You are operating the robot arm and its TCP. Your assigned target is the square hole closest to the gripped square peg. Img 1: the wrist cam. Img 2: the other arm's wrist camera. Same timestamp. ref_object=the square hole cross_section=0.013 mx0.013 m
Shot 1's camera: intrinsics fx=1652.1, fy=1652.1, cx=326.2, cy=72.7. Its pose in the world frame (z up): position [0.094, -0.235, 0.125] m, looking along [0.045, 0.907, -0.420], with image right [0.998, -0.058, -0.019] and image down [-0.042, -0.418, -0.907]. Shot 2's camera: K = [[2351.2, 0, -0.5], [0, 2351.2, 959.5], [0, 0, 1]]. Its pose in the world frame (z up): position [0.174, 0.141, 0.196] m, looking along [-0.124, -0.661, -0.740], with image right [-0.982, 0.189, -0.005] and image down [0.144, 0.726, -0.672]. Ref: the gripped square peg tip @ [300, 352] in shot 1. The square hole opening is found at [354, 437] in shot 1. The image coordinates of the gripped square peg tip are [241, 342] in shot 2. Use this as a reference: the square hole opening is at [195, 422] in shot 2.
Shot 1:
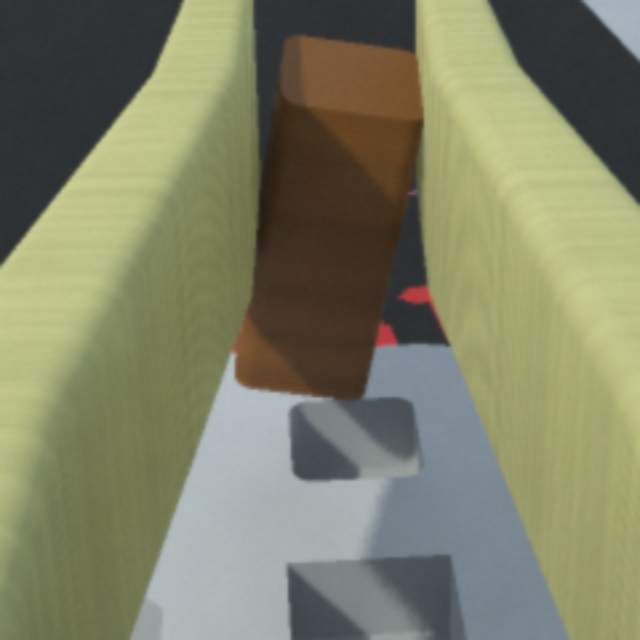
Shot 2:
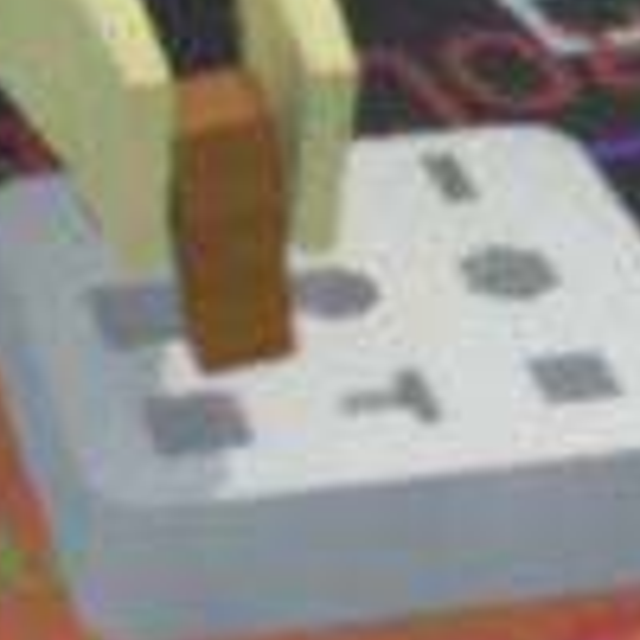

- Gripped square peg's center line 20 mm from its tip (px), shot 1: [333, 182]
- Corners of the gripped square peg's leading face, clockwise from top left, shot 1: [239, 304], [363, 320], [366, 403], [233, 386]
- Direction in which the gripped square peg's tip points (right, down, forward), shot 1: [-0.16, 0.86, 0.48]
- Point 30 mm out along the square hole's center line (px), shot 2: [210, 205]
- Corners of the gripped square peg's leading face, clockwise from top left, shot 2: [180, 329], [280, 304], [303, 356], [200, 381]
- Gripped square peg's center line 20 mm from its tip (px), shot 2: [221, 192]
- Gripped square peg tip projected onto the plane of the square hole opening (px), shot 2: [235, 416]
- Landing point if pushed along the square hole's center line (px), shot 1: [303, 442]

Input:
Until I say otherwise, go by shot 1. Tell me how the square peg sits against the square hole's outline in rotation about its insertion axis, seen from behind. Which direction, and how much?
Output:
Clockwise, 3 degrees

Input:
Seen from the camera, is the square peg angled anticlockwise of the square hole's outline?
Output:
No

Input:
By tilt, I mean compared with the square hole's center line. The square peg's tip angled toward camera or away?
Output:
away

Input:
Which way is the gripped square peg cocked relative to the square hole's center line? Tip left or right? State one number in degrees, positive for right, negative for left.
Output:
-10

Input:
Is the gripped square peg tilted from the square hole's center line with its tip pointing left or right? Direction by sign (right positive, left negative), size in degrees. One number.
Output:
-10

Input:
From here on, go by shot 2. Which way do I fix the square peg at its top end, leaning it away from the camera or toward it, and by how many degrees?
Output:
Toward the camera, 2°

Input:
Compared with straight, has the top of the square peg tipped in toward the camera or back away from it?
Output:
It has tipped 2 degrees back away from the camera.

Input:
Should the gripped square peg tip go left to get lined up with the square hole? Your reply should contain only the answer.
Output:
Yes

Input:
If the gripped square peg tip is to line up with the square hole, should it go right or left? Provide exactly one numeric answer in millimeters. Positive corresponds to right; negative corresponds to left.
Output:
-5
